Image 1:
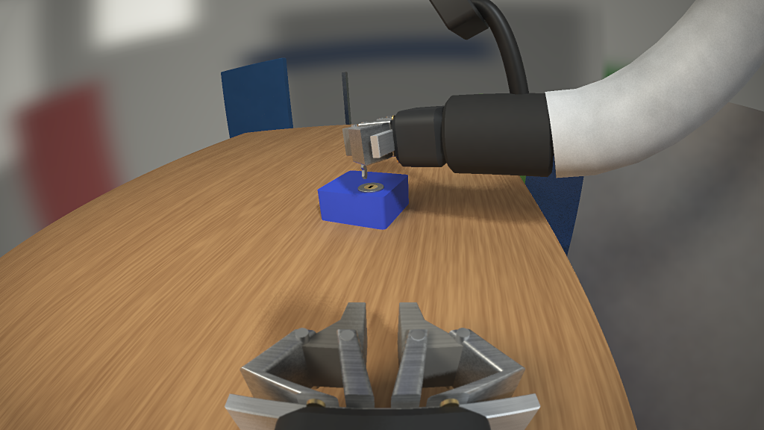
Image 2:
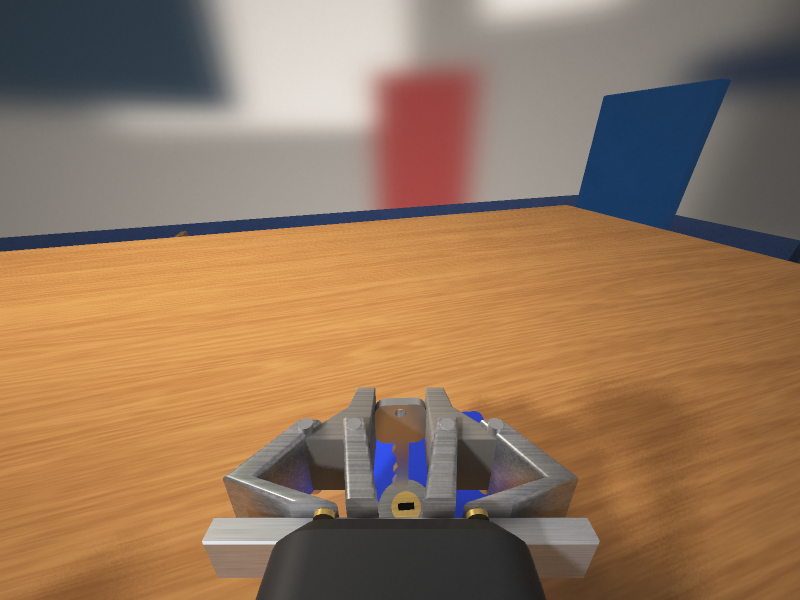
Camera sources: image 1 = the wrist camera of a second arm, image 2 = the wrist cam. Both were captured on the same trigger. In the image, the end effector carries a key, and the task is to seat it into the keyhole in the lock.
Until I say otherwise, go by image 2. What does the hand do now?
Tilt the key's rear end 4° closer to the camera, pivoting on its tip. Move the key 2 mm right and 4 mm closer to the camera. Then push it straight in.
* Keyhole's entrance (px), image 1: x=370, y=186
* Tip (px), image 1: x=365, y=178
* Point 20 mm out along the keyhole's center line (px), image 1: x=369, y=165
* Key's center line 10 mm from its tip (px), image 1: x=363, y=167
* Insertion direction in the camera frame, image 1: [0.06, 0.91, 0.42]
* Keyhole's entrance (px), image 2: x=406, y=506
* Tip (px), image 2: x=400, y=486
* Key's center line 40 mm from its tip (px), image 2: x=400, y=415
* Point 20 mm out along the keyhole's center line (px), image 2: x=405, y=478
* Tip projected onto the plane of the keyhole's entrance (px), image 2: x=400, y=496
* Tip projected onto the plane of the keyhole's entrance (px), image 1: x=365, y=187
